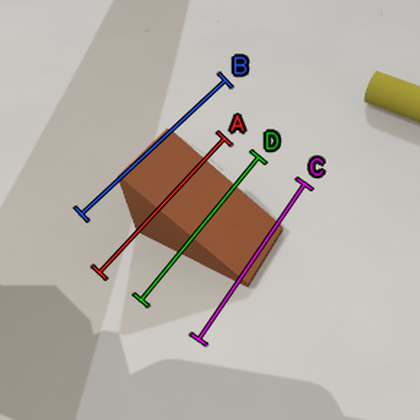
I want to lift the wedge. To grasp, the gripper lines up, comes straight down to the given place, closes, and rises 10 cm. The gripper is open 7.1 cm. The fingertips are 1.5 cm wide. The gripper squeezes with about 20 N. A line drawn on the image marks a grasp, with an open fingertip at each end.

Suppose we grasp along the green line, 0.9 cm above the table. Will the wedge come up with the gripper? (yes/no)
yes
